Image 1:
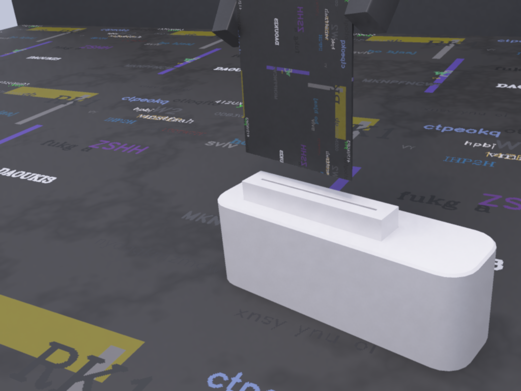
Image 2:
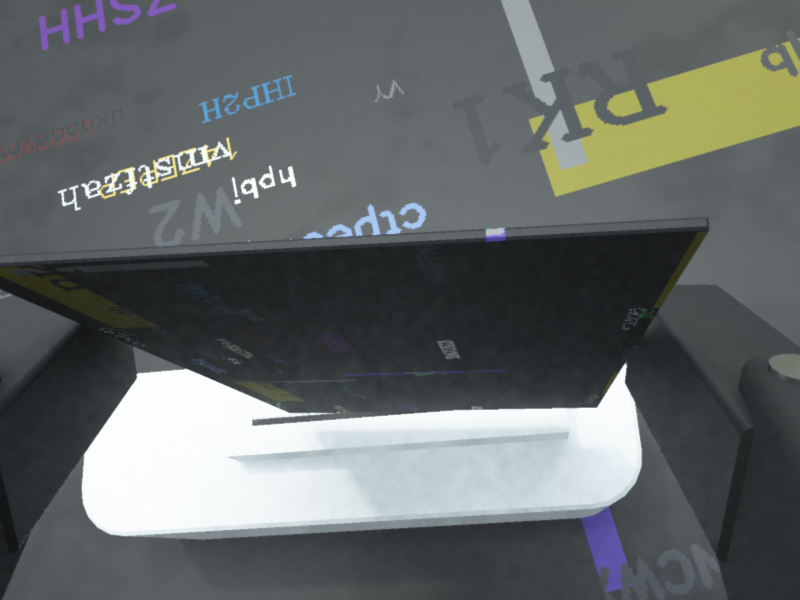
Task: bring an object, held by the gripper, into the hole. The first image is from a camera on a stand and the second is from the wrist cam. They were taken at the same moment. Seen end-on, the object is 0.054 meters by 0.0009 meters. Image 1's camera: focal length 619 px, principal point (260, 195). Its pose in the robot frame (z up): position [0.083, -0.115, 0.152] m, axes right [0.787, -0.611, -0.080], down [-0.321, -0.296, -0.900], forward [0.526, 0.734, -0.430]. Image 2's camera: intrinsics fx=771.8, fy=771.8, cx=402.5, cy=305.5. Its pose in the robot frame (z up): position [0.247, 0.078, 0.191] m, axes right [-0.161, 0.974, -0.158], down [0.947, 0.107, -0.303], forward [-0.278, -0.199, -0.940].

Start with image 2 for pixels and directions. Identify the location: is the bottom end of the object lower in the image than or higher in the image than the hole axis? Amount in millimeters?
lower, 1.2 mm

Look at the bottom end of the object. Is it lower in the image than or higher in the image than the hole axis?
lower

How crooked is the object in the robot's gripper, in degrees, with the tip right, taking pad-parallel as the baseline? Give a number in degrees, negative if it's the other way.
9

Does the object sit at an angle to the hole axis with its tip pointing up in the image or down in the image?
up

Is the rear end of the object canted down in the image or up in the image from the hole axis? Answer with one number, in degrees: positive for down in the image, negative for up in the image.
3

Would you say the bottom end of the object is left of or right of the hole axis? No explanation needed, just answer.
right

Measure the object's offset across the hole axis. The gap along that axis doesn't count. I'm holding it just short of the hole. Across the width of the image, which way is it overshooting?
To the right.

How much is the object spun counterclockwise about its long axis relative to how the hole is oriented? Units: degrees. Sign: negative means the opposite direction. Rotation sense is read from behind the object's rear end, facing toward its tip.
-3

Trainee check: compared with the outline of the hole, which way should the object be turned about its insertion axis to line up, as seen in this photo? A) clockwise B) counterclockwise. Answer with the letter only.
B

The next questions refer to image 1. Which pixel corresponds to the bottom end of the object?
(295, 165)

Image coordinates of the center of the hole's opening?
(315, 193)

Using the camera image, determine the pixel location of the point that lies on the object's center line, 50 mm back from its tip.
(291, 36)

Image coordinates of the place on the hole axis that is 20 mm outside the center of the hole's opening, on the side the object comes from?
(312, 144)

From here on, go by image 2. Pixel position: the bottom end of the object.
(439, 408)

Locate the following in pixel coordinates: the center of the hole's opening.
(389, 411)

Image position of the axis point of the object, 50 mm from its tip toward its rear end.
(390, 350)

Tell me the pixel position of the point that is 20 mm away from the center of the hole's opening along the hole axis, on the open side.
(368, 390)

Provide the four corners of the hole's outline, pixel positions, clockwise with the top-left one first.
(256, 418), (529, 397), (530, 404), (256, 425)

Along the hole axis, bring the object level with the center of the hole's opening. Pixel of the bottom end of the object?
(444, 416)

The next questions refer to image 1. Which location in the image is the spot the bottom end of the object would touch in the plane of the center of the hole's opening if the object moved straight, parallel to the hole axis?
(296, 185)

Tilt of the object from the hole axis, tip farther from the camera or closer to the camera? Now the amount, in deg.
closer, 2°
